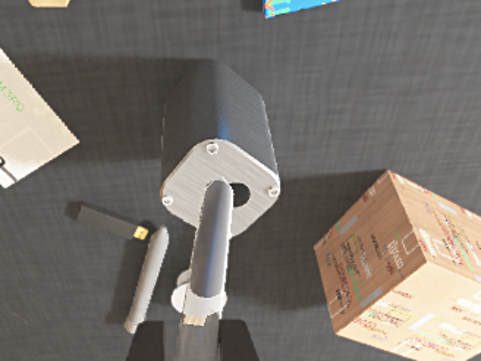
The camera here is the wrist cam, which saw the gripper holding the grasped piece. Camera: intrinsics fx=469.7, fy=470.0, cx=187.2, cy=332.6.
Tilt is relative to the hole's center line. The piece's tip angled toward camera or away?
away
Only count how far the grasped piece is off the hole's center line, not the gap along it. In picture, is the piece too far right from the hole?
No
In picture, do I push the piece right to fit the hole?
Yes
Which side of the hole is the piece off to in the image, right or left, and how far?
Left, 5.1 mm
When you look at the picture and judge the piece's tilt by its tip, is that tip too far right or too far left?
The tip is too far right.
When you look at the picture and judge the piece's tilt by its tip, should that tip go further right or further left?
The tip should go further left.
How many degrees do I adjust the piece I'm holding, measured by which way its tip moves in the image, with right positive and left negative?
-7°
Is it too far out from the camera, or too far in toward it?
Too far in toward the camera, 16.8 mm.
